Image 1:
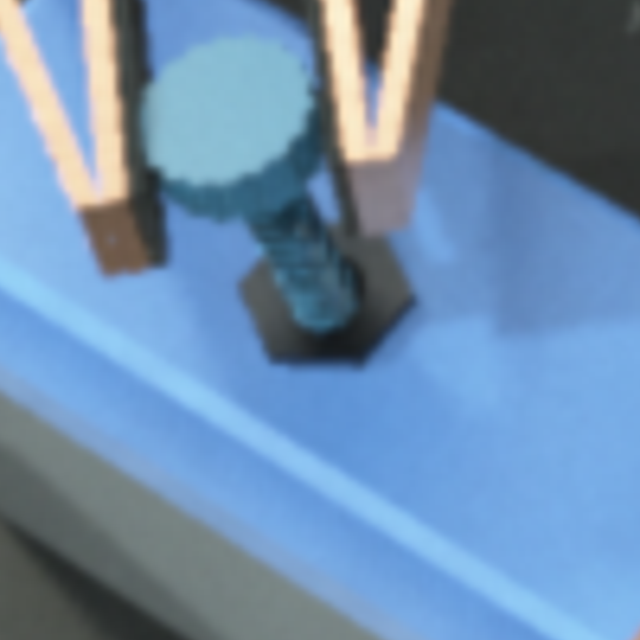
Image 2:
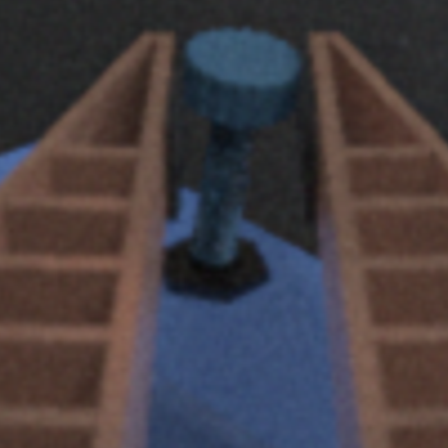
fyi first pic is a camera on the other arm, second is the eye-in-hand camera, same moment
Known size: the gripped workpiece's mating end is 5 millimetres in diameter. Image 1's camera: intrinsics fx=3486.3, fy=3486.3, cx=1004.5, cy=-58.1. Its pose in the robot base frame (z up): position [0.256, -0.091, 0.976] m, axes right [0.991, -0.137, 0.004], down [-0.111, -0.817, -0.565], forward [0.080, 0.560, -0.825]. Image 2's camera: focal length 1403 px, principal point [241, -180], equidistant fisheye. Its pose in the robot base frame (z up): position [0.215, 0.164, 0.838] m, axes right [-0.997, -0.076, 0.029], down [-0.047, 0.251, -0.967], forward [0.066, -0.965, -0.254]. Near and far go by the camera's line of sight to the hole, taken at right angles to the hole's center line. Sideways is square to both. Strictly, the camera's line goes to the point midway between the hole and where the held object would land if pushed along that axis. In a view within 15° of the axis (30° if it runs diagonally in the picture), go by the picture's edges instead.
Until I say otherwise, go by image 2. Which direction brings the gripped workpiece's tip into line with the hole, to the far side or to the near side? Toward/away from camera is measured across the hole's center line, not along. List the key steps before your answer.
Image 2: tip at [212, 250], hole at [212, 260]
Image 1: tip at [326, 300], hole at [325, 288]
Let g be the gap along the axis, d the offset away from image 2's camera, and s the offset to the right in image 2
s ≈ 0.0 mm
In image 2 it looks 1.1 mm out along the axis: 0.84 g + 0.54 d = 1.1
In image 1 it looks -0.9 mm out along the axis: 0.51 g - 0.85 d + 0.14 s = -0.9
Solving: g = 0.5 mm, d = 1.3 mm
So: Near side
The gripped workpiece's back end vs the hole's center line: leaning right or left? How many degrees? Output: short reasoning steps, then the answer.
Tip at [212, 250]
20 mm back along its center line: [238, 94]
If it were straight, that would be at [216, 86]
The difference has a component of 22.2 px right
At about 9.8 px/mm, that's 22.2 / 9.8 = 2.3 mm
Its back end leans asin(2.3 / 20) = 7° that way, so its tip points left
So: 7° right
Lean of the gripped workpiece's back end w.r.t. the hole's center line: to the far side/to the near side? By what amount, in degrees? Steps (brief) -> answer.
Tip at [212, 250]
20 mm back along its center line: [238, 94]
If it were straight, that would be at [216, 86]
The difference has a component of 6.0 px to the near side
At about 4.23 px/mm, that's 6.0 / 4.23 = 1.4 mm
Its back end leans asin(1.4 / 20) = 4° that way, so its tip points to the far side
So: 4° to the near side
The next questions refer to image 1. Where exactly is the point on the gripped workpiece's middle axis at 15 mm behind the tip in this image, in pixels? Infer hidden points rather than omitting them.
[265, 186]
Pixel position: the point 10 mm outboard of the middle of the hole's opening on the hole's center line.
[302, 218]
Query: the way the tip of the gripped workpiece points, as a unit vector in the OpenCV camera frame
[0.12, 0.60, 0.79]
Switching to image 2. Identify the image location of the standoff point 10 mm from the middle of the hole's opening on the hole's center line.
[214, 181]
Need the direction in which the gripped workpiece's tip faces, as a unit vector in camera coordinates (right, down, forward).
[-0.14, 0.94, 0.32]
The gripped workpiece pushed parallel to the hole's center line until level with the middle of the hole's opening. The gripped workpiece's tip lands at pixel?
[212, 254]
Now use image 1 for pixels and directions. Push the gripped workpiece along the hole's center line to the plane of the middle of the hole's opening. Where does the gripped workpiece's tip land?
[327, 303]
